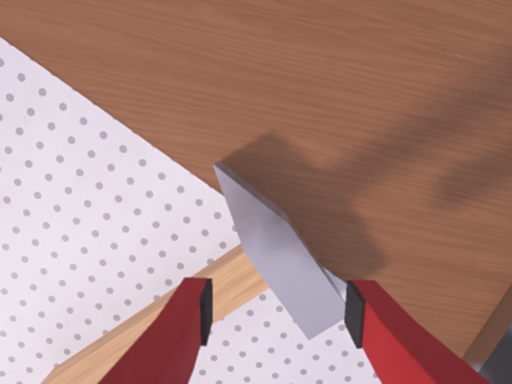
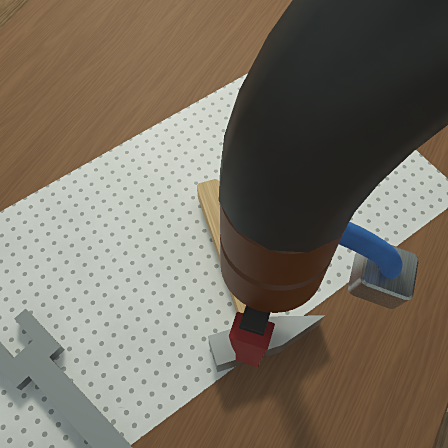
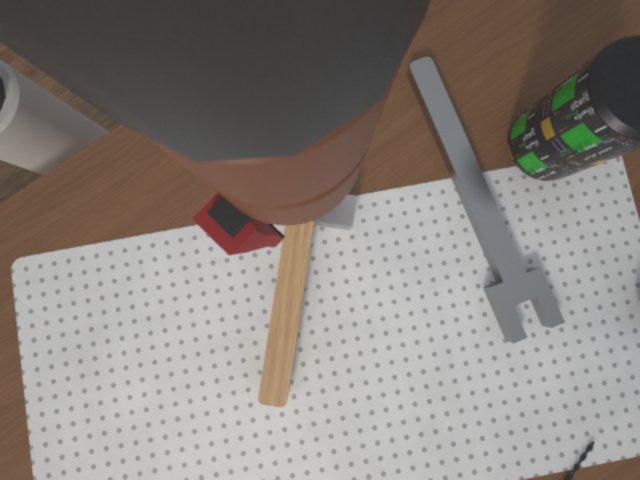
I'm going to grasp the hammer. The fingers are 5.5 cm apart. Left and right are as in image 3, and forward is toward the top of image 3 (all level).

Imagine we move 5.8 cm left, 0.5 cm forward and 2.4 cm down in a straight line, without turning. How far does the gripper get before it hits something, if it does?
All the way
